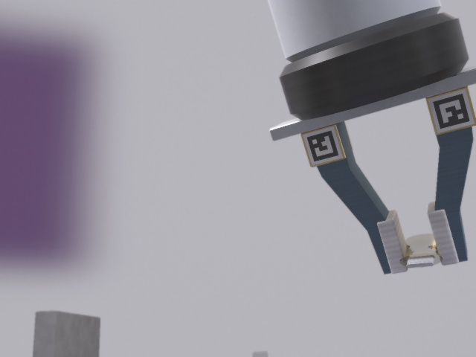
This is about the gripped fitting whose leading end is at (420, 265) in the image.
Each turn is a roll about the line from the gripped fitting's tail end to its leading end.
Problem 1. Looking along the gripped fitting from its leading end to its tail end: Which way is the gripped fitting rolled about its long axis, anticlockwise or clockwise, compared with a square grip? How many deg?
5 degrees clockwise
